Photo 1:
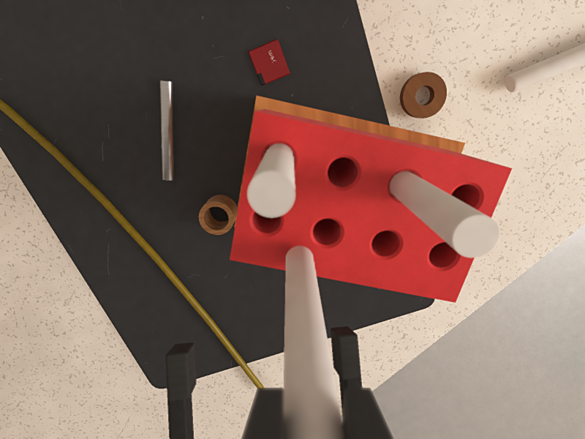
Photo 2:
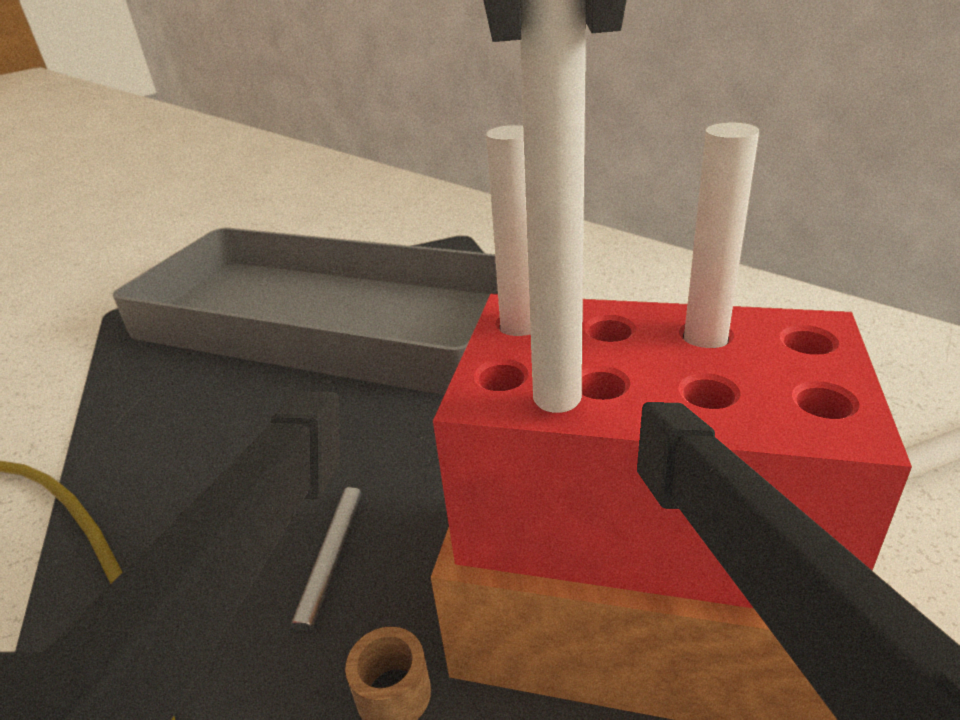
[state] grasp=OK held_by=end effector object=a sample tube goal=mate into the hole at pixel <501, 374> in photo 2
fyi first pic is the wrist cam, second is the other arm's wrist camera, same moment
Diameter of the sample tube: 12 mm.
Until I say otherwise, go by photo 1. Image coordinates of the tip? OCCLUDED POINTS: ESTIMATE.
(299, 257)
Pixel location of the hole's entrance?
(266, 220)
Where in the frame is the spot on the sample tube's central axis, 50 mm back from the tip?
(304, 325)
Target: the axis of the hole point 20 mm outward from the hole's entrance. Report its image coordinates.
(263, 237)
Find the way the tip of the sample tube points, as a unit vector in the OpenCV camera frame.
[-0.01, -0.30, 0.95]
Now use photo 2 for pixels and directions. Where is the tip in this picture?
(557, 399)
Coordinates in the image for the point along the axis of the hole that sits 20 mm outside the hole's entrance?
(496, 311)
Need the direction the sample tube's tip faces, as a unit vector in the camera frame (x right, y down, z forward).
[0.07, 0.84, 0.54]
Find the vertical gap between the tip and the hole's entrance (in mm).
3.1 mm
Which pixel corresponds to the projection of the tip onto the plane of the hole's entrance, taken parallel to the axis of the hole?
(557, 409)
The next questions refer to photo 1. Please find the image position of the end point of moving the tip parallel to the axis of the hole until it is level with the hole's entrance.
(299, 254)
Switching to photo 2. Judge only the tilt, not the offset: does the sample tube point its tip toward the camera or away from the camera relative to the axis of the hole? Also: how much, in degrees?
Toward, 1 degree
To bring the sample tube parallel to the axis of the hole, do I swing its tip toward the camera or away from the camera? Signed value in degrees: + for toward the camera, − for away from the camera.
-1
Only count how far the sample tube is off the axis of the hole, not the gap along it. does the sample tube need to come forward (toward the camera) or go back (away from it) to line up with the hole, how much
back, 16.1 mm
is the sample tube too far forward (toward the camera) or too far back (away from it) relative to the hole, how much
too far forward, 16.1 mm
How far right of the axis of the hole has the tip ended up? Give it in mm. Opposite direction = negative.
14.2
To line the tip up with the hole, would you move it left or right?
Left
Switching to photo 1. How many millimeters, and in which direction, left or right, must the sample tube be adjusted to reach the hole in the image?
15.2 mm, left
